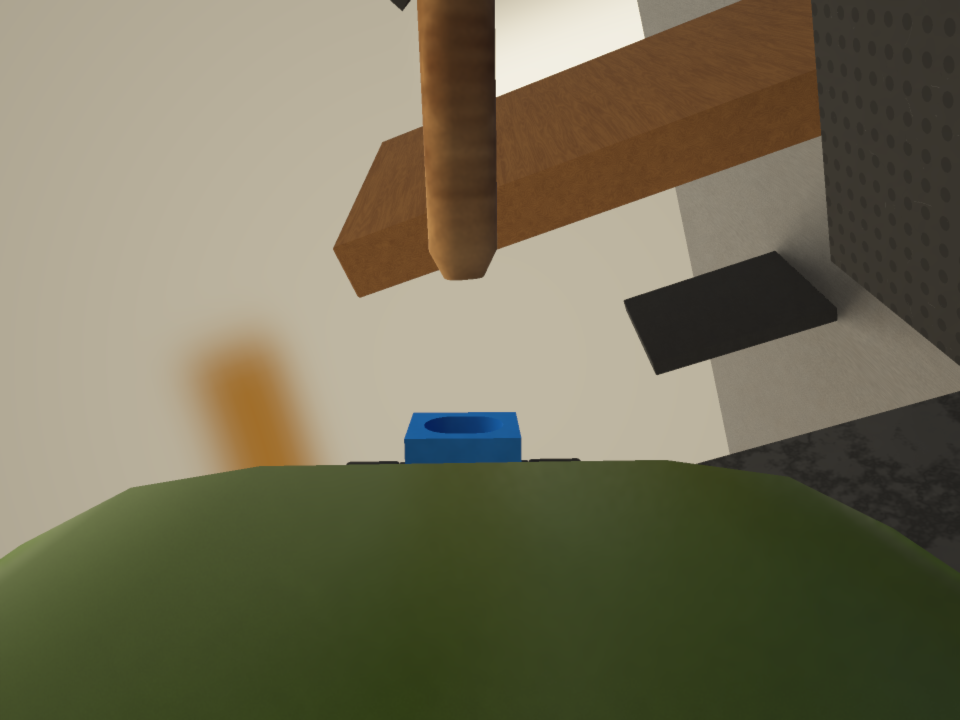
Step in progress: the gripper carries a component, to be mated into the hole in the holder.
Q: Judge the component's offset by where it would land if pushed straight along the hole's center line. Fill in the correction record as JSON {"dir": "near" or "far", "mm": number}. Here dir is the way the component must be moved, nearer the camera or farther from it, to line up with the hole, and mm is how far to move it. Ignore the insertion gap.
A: {"dir": "near", "mm": 1.7}
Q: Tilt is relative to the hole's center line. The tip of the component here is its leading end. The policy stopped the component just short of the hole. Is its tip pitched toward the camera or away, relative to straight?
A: Its tip is pitched away from the camera.
